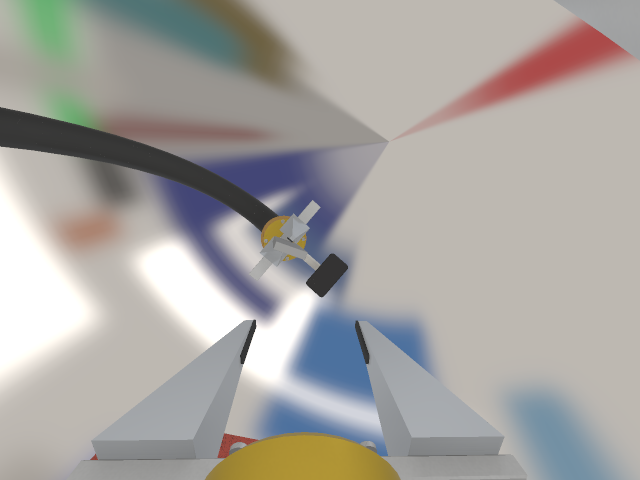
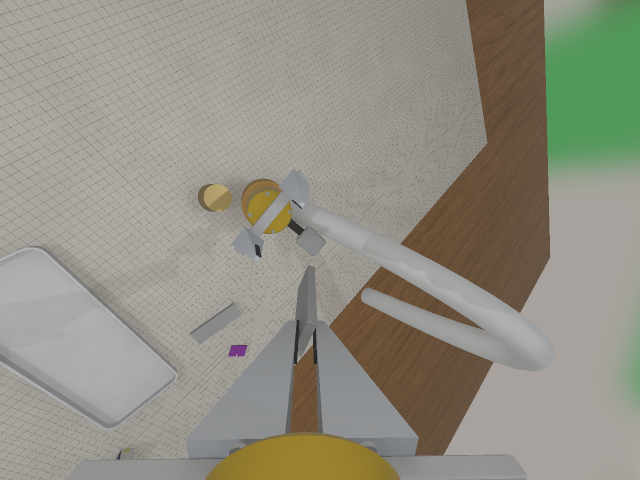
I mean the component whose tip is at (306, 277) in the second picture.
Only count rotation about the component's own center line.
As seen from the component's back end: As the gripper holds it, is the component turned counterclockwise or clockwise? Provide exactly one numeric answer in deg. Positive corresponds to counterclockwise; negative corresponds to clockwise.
-21
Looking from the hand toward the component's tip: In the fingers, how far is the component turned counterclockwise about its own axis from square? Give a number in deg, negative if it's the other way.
-21
